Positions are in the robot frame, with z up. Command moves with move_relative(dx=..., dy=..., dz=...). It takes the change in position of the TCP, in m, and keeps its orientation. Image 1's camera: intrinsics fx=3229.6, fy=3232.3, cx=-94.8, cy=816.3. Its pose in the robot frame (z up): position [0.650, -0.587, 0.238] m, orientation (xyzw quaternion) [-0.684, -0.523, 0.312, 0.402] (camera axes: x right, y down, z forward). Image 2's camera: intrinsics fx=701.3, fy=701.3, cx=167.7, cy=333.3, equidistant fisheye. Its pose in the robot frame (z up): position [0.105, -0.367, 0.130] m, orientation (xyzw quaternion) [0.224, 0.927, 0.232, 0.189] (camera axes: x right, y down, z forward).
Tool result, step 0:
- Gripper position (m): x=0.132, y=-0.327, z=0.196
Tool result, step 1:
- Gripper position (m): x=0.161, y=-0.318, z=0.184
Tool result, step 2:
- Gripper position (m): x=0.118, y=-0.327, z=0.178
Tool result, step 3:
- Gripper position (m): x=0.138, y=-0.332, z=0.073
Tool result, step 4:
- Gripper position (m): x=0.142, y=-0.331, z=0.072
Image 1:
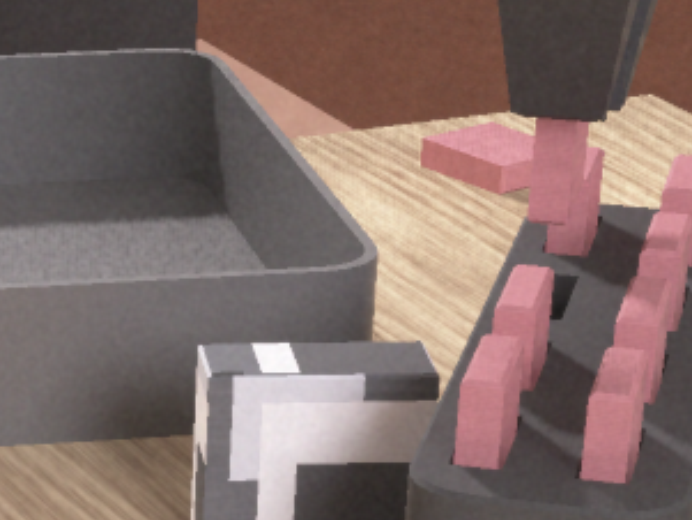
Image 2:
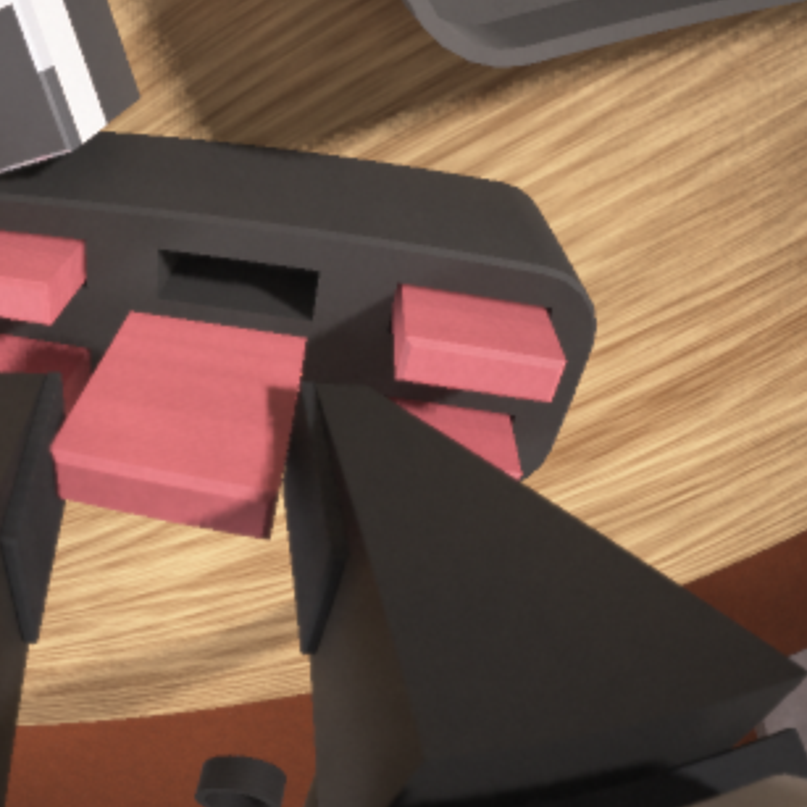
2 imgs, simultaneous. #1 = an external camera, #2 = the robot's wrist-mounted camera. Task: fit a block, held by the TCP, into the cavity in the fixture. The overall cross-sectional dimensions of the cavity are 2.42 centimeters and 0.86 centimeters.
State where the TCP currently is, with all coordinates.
x=0.142, y=-0.331, z=0.072
